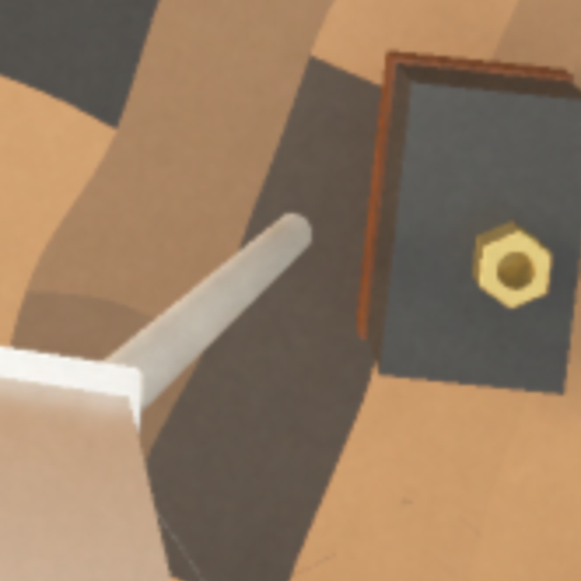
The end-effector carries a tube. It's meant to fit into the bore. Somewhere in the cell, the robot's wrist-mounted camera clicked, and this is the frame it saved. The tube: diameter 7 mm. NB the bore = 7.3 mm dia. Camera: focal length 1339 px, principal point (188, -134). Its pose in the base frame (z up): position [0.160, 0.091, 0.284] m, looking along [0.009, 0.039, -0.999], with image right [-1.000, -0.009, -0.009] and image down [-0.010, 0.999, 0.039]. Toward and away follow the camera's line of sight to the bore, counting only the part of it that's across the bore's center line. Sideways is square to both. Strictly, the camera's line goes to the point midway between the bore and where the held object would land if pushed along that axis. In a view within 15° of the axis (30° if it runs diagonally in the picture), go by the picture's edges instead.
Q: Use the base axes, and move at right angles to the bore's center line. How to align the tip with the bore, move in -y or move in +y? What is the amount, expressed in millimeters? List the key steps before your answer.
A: Move right ≈ 34.6 mm, along [-0.90, -0.43, 0.00]
Move away from the camera ≈ 25.1 mm, along [-0.43, 0.90, 0.00]
y: 34.6 × -0.43 + 25.1 × 0.9 = 7.7 mm
=> 7.7 mm +y
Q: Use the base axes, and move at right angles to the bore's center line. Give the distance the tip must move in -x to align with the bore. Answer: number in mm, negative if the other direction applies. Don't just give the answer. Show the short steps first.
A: Move right ≈ 34.6 mm, along [-0.90, -0.43, 0.00]
Move away from the camera ≈ 25.1 mm, along [-0.43, 0.90, 0.00]
x: 34.6 × -0.9 + 25.1 × -0.43 = -41.9 mm
=> 41.9
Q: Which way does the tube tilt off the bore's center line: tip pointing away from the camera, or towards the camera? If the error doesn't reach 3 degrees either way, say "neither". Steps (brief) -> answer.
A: Tip at (293, 233)
50 mm back along its center line: (226, 292)
If it were straight, that would be at (316, 338)
The difference has a component of 73.6 px towards the camera
At about 6.65 px/mm, that's 73.6 / 6.65 = 11.1 mm
Its back end leans asin(11.1 / 50) = 13° that way, so its tip points away from the camera
=> away
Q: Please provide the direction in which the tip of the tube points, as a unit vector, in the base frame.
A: [-0.27, 0.12, -0.96]
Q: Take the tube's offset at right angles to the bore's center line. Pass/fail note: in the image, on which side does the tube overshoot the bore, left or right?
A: Left
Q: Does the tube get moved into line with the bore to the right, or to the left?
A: right
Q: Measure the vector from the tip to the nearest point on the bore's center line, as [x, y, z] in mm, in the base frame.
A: [-42.1, 7.7, 0.0]
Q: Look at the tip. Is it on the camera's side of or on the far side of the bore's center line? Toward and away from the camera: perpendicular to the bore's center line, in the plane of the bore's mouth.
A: camera's side
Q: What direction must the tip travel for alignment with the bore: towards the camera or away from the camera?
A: away
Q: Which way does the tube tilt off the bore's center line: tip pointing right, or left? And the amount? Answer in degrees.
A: 11 degrees right
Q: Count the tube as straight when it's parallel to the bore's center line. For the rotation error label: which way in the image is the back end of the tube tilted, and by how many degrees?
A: Left, 11°
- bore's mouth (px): (516, 270)
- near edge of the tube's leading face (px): (286, 215)
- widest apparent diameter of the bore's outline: 39 px
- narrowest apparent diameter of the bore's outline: 38 px
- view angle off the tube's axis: 15 degrees
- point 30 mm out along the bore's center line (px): (558, 332)
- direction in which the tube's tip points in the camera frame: [0.27, 0.08, 0.96]
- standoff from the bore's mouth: 3.3 mm
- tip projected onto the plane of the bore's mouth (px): (292, 227)
